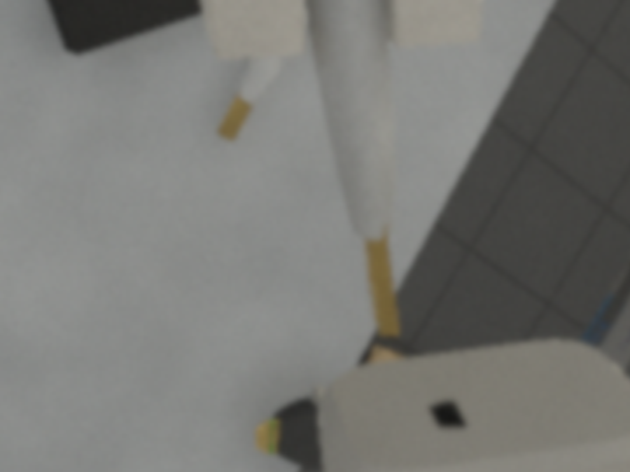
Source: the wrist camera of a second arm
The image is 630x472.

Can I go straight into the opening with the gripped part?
Not yet. Swing the gripped part's tail end 3 degrees to the right and 8 degrees further from the camera, pivoting on its tip. Move the gripped part 4.8 mm to the right and 9.0 mm nearer to the camera. Then guide it straight in.
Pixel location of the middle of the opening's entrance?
(447, 415)
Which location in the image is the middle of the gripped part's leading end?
(385, 323)
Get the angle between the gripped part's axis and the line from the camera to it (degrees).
59 degrees
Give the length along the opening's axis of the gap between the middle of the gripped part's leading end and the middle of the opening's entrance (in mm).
4.7 mm
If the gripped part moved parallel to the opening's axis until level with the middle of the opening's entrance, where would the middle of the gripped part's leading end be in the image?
(388, 371)
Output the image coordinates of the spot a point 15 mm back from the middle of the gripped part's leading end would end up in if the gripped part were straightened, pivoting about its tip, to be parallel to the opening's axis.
(374, 158)
